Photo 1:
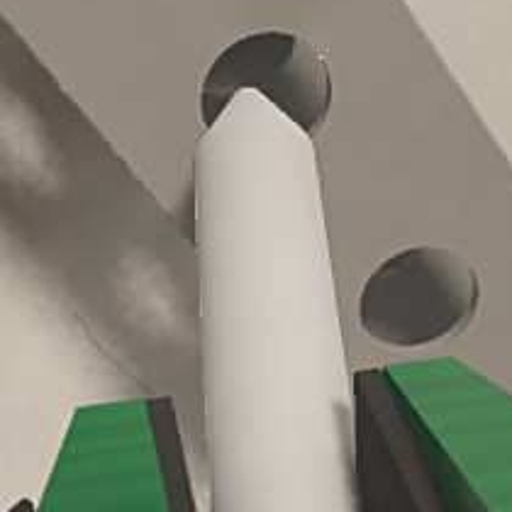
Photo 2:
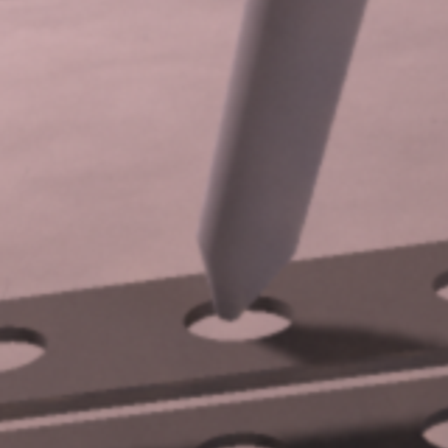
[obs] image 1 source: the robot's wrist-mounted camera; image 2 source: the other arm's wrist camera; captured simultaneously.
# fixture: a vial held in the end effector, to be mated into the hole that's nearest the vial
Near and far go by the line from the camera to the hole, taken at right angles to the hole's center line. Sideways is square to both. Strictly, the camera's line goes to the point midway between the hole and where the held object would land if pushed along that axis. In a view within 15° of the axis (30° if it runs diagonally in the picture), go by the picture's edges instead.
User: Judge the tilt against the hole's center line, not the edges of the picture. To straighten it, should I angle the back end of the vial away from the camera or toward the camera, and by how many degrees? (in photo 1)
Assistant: Toward the camera, 12.5 degrees
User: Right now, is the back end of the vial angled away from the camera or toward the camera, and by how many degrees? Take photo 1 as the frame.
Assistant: Away from the camera, 12.5 degrees
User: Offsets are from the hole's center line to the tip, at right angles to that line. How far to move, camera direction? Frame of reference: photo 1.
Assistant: 1 mm away from the camera.
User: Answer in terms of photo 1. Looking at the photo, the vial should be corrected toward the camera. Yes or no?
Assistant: No
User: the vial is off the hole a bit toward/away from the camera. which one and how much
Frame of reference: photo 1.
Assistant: toward, 1 mm
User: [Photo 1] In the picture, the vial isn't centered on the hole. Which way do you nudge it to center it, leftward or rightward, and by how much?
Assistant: Rightward, 2 mm
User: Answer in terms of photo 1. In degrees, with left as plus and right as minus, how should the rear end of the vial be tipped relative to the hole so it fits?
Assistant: -12.2°
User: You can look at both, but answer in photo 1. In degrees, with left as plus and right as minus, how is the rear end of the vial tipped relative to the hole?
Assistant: +12.2°
